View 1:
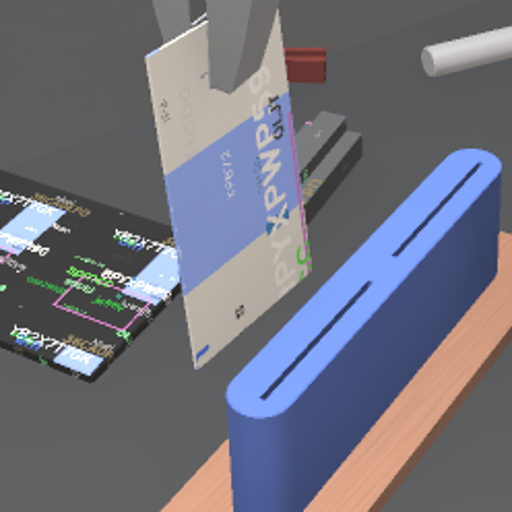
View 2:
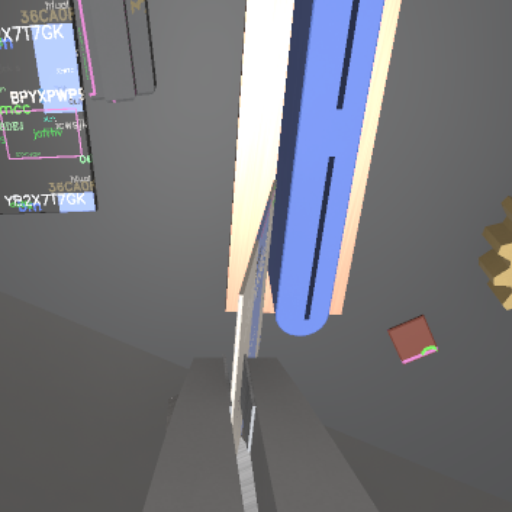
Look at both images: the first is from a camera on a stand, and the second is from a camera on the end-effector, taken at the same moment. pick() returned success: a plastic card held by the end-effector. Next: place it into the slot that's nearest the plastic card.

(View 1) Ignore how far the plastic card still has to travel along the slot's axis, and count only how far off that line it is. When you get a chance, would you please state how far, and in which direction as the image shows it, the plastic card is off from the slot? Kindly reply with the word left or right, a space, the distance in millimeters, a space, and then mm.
left 16.5 mm

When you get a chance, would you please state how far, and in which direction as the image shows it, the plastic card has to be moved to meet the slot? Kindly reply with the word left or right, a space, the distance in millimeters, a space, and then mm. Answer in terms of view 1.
right 16.5 mm

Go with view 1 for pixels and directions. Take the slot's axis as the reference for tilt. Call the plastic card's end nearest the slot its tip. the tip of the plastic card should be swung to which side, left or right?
left

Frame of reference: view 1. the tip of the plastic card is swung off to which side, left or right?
right

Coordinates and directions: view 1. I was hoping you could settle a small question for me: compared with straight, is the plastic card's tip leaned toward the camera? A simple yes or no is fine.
Yes

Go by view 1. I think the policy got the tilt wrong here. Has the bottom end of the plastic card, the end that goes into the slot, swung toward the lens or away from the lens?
toward

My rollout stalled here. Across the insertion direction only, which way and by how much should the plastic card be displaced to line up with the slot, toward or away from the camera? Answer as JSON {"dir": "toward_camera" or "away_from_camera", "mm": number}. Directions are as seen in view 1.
{"dir": "toward_camera", "mm": 4.0}

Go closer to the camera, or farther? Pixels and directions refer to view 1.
Closer.

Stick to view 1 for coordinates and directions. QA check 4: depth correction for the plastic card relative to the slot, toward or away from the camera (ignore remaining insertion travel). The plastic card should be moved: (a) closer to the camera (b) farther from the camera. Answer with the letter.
a
